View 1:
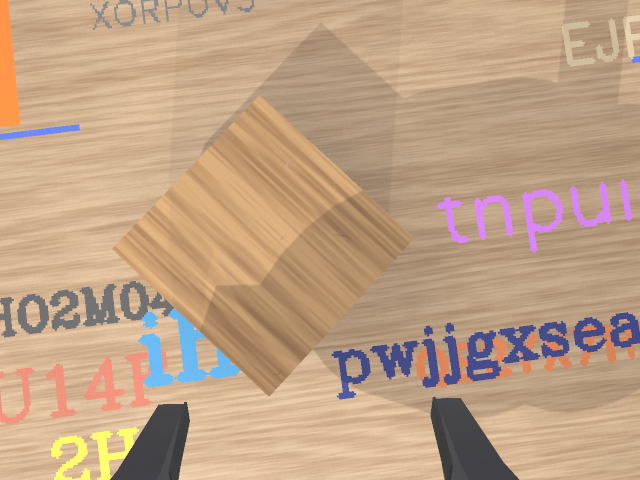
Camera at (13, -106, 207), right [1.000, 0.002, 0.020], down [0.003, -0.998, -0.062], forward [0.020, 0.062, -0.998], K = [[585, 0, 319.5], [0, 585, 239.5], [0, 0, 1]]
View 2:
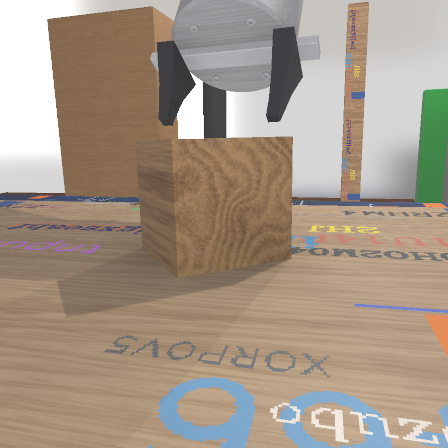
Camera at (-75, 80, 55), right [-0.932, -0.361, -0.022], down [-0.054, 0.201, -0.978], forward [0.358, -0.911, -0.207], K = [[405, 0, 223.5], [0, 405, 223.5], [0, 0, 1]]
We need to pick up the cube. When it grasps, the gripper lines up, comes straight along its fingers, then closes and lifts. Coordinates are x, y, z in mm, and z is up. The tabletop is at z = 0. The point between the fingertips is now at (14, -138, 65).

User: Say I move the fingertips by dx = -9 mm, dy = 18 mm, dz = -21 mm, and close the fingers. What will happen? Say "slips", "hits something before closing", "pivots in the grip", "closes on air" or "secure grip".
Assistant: slips
